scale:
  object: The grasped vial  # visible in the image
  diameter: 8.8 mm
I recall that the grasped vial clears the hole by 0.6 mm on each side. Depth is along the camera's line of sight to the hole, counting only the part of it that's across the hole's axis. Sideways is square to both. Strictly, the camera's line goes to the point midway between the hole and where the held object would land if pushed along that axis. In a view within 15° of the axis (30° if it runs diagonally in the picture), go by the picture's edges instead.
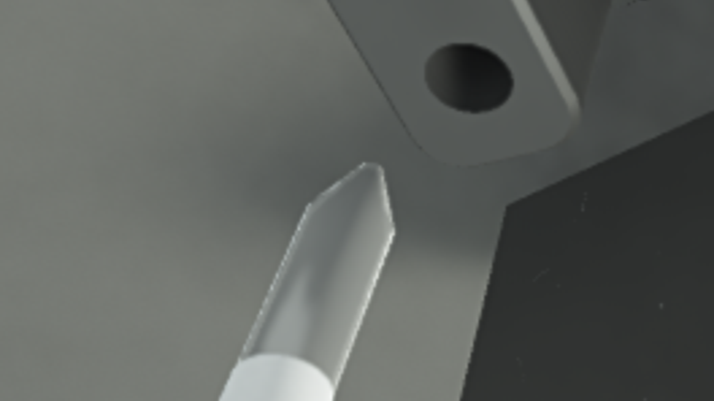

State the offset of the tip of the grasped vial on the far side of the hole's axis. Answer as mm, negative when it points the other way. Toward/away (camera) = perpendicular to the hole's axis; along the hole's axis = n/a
+3.6

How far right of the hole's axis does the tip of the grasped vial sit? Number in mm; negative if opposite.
-5.9

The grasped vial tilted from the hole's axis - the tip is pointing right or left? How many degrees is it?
1° left

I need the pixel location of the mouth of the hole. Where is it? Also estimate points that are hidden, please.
[468, 78]

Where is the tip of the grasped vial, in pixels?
[371, 169]

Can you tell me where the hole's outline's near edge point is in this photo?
[482, 46]

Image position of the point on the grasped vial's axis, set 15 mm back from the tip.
[327, 277]

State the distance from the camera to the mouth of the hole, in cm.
17.1 cm

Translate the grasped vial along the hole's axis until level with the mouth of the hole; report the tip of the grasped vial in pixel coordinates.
[408, 83]

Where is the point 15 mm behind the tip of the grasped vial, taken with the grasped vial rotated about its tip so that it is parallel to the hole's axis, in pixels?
[326, 275]
